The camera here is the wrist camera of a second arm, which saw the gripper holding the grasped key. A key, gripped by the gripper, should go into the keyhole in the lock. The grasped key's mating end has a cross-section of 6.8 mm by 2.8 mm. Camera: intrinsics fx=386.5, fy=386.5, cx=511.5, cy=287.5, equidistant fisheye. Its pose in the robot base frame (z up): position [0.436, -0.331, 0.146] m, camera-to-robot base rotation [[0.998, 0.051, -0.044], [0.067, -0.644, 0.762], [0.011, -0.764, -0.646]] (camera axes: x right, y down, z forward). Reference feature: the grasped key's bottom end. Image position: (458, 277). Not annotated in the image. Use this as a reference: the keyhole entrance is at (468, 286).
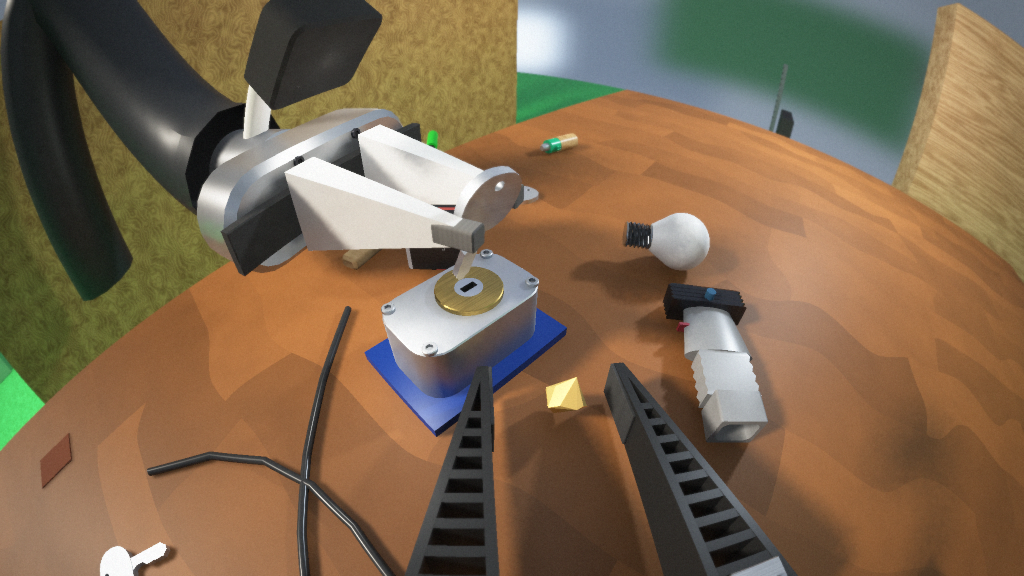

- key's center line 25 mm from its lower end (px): (476, 230)
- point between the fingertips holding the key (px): (501, 215)
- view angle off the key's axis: 46 degrees
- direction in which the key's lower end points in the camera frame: [-0.35, 0.65, 0.67]
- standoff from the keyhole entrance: 12.3 mm
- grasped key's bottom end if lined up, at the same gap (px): (466, 264)
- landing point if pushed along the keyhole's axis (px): (460, 299)

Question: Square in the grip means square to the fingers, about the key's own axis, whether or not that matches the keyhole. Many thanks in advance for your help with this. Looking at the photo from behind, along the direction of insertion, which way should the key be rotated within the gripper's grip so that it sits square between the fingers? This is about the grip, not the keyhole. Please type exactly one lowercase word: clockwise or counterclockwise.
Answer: counterclockwise

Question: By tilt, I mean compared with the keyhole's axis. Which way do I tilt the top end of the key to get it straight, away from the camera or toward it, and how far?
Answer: Away from the camera, 9 degrees

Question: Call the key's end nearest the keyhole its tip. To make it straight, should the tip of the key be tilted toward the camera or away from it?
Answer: The tip should be tilted 9° toward the camera.

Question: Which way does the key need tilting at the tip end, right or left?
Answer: Right

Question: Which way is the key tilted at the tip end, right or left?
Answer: Left

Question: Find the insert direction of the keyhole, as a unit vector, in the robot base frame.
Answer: [0.00, 0.00, -1.00]

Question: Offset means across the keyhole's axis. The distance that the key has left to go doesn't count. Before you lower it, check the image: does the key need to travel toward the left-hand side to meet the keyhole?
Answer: No

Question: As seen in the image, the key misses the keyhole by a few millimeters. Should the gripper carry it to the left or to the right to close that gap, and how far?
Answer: To the right, 3.9 mm

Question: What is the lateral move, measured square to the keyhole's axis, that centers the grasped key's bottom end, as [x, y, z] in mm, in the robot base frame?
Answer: [2.1, 8.7, 0.0]

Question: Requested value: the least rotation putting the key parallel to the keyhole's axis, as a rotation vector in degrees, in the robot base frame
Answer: [-4, -20, 0]

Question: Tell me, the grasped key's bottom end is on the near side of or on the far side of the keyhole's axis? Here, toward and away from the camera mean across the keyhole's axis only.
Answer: near side

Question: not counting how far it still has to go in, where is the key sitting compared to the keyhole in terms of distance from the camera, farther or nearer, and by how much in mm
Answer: nearer, 8.0 mm

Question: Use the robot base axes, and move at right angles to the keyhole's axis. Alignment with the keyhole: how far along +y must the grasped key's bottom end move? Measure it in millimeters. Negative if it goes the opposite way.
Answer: 8.7
